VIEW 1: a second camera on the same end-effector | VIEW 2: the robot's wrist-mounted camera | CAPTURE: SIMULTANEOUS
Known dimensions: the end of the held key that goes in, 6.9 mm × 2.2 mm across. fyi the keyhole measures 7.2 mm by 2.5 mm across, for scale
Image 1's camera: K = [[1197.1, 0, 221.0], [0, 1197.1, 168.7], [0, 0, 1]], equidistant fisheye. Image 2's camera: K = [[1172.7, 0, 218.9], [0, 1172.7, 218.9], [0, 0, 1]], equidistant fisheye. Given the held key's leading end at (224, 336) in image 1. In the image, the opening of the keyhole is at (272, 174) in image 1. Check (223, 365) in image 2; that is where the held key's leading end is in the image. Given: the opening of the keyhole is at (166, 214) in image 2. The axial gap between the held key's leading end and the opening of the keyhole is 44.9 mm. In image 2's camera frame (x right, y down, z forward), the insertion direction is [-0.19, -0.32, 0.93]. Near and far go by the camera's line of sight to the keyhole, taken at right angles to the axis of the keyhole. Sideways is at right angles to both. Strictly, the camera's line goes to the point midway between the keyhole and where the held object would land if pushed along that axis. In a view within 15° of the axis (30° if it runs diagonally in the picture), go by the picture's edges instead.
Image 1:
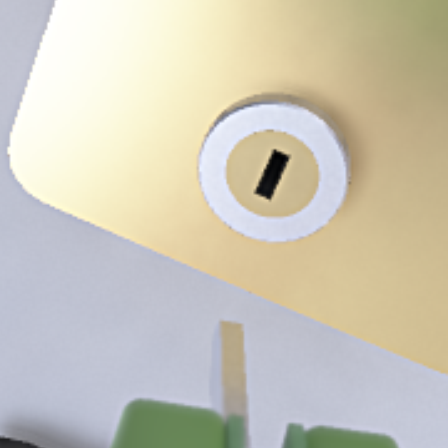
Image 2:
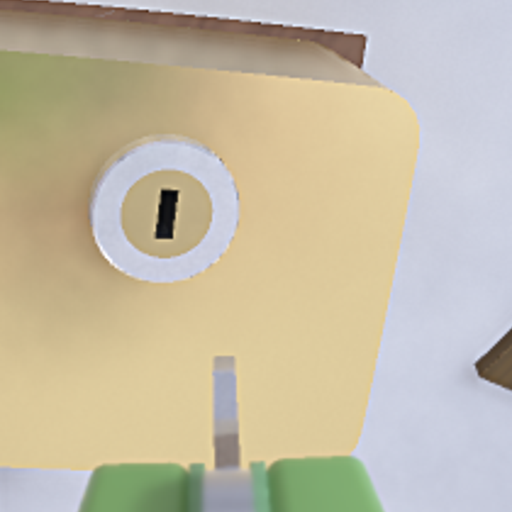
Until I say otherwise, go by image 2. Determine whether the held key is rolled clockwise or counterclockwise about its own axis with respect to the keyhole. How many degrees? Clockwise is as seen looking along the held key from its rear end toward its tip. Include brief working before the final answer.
Across its tip, its midline runs from (213, 365) to (234, 364)
Matched to the keyhole, that would run from (213, 363) to (234, 366)
So it's rolled about 10° counterclockwise
Answer: counterclockwise, 10°
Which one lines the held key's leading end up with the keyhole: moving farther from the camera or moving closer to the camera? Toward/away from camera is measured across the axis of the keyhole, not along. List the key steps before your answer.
Image 2: tip at (223, 365), keyhole at (166, 214)
Image 1: tip at (224, 336), keyhole at (272, 174)
Let g be the gap along the axis, d the offset away from image 2's camera, and s the offset to the right in image 2
s ≈ -1.4 mm
In image 2 it looks 16.5 mm out along the axis: 0.35 g + 0.94 d + 0.01 s = 16.5
In image 1 it looks 17.0 mm out along the axis: 0.4 g - 0.82 d + 0.41 s = 17.0
Solving: g = 45.3 mm, d = 0.7 mm
Answer: closer
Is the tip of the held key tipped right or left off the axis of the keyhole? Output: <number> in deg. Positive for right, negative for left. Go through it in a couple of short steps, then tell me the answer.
Tip at (223, 365)
20 mm back along its center line: (227, 475)
If it were straight, that would be at (269, 464)
The difference has a component of 42.5 px left
At about 11.42 px/mm, that's 42.5 / 11.42 = 3.7 mm
Its rear end leans asin(3.7 / 20) = 11° that way, so its tip points right
Answer: 11
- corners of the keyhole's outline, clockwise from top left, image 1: (273, 148), (290, 155), (270, 200), (253, 192)
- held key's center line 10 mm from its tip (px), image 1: (226, 389)
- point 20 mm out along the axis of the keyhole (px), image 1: (249, 238)
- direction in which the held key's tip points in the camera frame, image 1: [-0.01, -0.38, 0.93]
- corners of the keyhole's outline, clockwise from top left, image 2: (160, 188), (178, 190), (172, 239), (154, 238)
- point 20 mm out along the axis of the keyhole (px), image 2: (191, 266)
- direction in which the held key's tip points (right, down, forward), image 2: [-0.01, -0.38, 0.93]
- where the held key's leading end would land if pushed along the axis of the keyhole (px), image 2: (159, 222)
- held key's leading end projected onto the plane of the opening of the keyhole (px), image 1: (281, 169)
